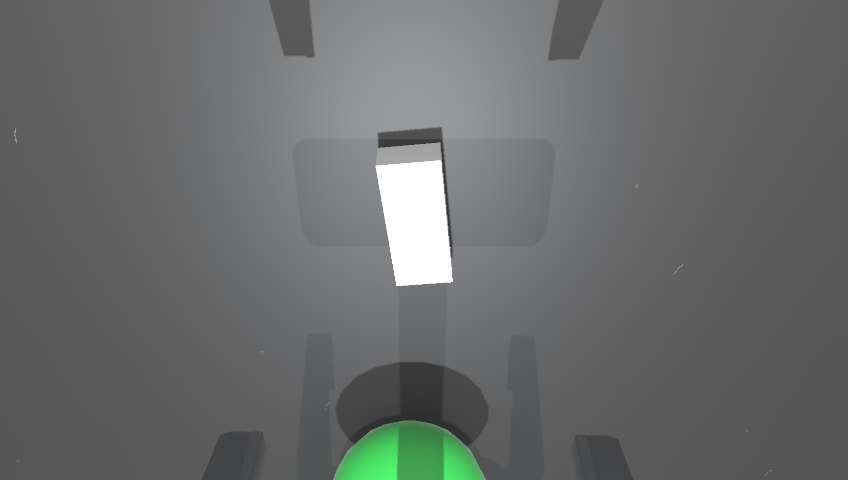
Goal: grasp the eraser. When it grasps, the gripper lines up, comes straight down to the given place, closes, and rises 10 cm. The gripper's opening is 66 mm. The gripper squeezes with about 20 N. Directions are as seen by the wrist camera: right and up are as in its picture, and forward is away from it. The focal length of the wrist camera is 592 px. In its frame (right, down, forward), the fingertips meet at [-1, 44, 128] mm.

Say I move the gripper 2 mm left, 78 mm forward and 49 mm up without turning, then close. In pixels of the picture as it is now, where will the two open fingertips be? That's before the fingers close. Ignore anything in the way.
[321, 223] and [511, 226]

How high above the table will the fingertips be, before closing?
7 mm

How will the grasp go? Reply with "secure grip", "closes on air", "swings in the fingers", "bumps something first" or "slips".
secure grip

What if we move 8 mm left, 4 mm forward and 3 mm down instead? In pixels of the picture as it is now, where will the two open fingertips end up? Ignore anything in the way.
[235, 450] and [533, 453]

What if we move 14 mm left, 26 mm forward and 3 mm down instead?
[239, 420] and [493, 423]
